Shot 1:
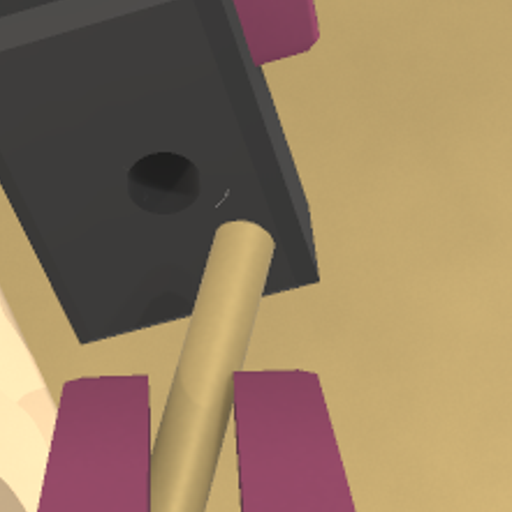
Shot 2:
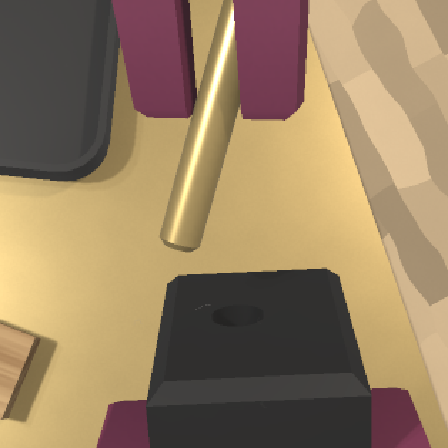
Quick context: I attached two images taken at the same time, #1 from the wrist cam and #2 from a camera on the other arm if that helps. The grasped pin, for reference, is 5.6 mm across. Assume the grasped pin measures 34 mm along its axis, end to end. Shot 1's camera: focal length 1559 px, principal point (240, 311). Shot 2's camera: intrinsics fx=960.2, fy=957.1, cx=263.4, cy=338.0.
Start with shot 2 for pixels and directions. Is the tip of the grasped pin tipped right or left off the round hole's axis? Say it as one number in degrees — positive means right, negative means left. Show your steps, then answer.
Tip at (177, 247)
20 mm back along its center line: (218, 101)
If it were straight, that would be at (165, 97)
The difference has a component of 52.6 px right
At about 7.86 px/mm, that's 52.6 / 7.86 = 6.7 mm
Its back end leans asin(6.7 / 20) = 20° that way, so its tip points left
Answer: -20
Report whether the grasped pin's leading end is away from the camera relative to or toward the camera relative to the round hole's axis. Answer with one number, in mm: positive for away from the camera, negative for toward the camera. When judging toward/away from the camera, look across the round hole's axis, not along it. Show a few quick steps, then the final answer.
Shot 2: tip at (177, 247), round hole at (237, 315)
Shot 1: tip at (246, 233), round hole at (163, 183)
Let g be the gap along the axis, d the offset away from shot 2's camera, and s the offset to the right in shot 2
s ≈ -7.5 mm
In shot 2 it looks 9.5 mm out along the axis: 0.92 g + 0.4 d + 0.01 s = 9.5
In shot 1 it looks 4.8 mm out along the axis: 0.58 g + 0.77 d + 0.28 s = 4.8
Solving: g = 9.7 mm, d = 1.7 mm
Answer: 1.7
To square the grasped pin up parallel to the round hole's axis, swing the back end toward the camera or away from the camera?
toward
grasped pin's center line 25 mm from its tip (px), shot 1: (183, 462)
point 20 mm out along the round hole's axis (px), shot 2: (229, 173)
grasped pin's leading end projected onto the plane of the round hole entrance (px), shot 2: (183, 314)
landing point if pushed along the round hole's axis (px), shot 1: (241, 173)
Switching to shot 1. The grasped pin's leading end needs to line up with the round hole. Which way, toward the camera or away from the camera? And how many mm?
away, 0.7 mm
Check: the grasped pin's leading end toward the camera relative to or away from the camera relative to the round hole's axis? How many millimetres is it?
toward, 0.7 mm
